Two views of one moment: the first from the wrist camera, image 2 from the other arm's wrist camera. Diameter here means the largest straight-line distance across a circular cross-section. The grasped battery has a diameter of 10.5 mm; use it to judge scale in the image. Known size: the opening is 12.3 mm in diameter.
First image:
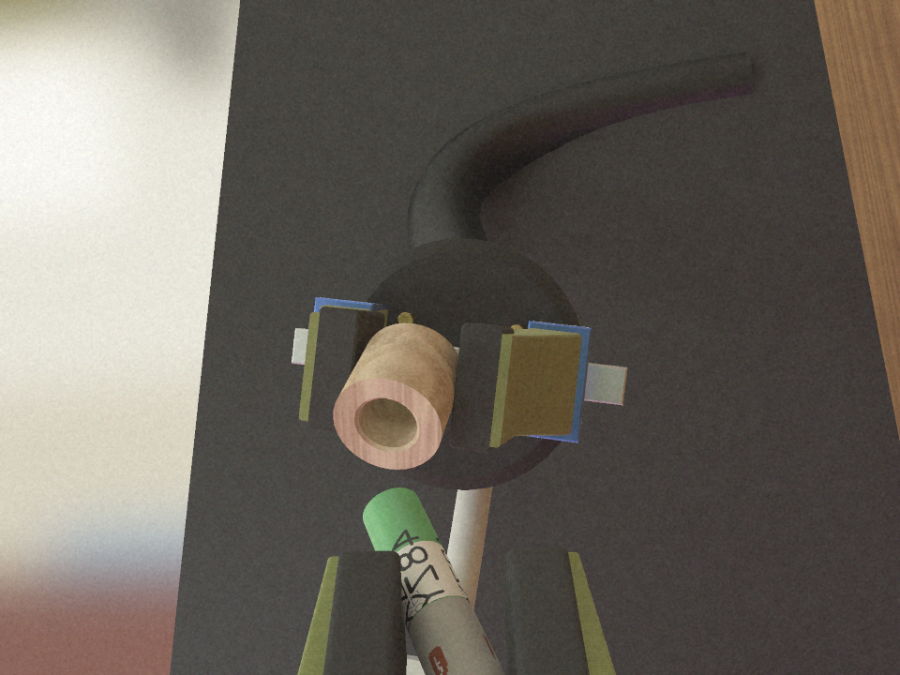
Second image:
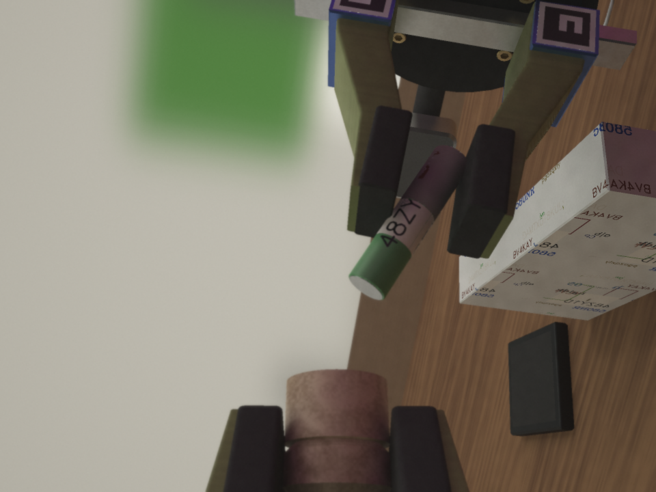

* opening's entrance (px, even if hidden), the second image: x=336, y=383
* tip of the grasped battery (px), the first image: x=390, y=508
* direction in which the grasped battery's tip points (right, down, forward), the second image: [-0.55, 0.77, -0.33]
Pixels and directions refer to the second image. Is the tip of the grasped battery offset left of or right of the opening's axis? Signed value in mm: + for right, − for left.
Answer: 7.1
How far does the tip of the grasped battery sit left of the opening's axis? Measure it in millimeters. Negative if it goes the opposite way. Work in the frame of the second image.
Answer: -7.1
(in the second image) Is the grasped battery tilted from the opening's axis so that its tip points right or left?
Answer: left
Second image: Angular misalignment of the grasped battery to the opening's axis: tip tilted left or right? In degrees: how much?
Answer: 33° left
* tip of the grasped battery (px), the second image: x=365, y=288
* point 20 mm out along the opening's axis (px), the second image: x=336, y=300
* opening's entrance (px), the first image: x=386, y=425
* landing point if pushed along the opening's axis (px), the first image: x=420, y=429
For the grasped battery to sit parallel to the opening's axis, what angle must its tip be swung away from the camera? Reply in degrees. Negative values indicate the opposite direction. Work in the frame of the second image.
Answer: -3
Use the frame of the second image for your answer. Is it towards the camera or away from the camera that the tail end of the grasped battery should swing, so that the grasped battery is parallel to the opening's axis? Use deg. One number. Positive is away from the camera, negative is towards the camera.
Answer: 3
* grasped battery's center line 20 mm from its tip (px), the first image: x=429, y=596
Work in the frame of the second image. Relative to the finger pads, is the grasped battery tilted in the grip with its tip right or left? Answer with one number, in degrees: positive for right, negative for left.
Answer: -21
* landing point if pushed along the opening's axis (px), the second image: x=368, y=383
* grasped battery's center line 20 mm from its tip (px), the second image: x=407, y=225
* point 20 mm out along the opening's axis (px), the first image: x=357, y=490
